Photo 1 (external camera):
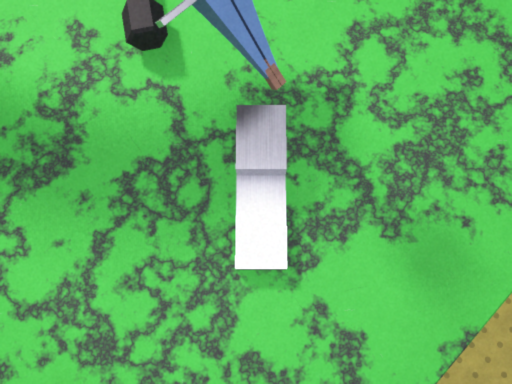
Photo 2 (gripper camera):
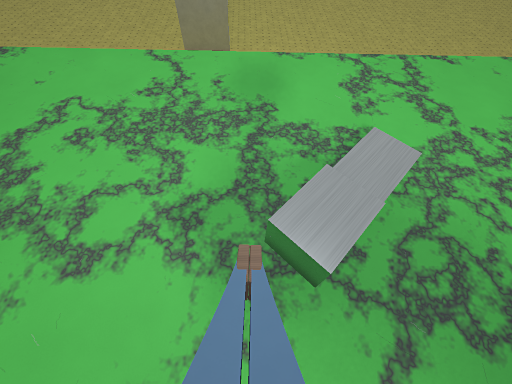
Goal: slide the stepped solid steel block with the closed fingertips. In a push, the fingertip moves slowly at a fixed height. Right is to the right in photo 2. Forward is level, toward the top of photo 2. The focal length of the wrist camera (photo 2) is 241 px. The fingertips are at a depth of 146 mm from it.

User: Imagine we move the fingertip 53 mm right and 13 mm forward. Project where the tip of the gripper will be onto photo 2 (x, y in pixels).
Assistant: [332, 234]

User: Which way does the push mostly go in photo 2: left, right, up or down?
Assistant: right

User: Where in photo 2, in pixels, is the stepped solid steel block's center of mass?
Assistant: [342, 201]

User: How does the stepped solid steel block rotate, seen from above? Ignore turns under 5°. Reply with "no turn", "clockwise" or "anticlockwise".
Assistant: anticlockwise

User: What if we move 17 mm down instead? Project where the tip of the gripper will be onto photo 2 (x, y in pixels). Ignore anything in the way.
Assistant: [249, 261]
